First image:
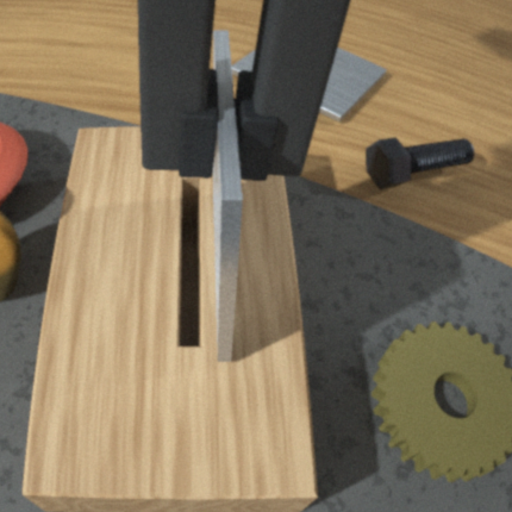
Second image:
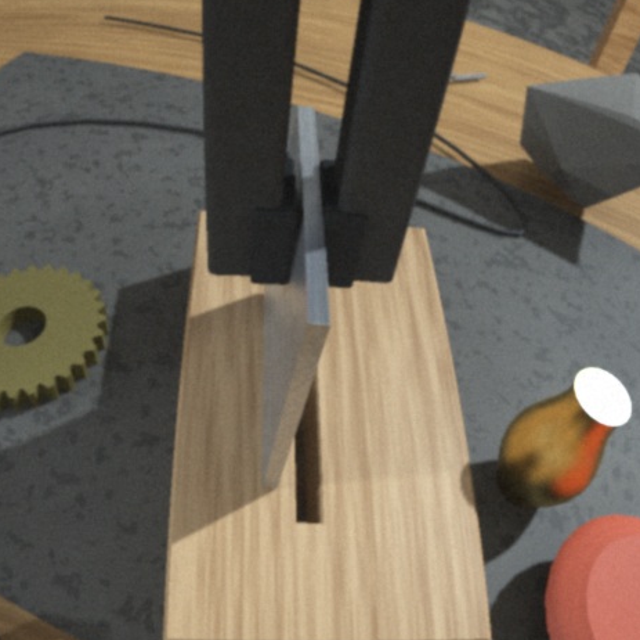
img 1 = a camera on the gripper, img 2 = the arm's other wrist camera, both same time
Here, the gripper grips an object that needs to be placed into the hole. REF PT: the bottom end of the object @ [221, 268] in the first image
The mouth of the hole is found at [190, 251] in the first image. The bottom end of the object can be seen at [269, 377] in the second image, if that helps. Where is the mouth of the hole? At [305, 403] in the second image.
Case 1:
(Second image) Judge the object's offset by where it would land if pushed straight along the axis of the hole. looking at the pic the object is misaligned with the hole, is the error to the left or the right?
to the left
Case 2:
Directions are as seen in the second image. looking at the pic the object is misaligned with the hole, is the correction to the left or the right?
to the right
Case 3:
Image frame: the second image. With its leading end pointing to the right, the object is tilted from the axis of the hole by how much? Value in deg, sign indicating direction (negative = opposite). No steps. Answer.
-3
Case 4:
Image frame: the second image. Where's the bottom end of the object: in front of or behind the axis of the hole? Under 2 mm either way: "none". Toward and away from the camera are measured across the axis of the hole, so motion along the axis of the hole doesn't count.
Behind
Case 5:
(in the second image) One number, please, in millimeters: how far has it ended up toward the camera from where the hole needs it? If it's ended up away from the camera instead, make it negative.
-5.3 mm
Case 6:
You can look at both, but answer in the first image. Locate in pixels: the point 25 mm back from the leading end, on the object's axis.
[222, 208]
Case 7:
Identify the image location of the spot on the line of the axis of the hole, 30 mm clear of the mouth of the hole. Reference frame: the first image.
[192, 178]
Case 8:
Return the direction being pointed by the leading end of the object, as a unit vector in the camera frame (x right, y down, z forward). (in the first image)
[0.01, 0.44, 0.90]
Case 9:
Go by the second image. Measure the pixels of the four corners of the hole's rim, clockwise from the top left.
[291, 307], [312, 309], [321, 522], [296, 522]
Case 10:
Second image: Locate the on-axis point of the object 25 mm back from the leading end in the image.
[284, 313]
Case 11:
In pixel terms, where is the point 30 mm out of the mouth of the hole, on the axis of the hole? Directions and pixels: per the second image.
[323, 325]
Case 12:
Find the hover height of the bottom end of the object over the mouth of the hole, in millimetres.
0.9 mm
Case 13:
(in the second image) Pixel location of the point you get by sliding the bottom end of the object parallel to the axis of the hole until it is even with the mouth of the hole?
[269, 379]
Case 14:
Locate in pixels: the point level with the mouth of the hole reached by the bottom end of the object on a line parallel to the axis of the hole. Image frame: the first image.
[221, 270]
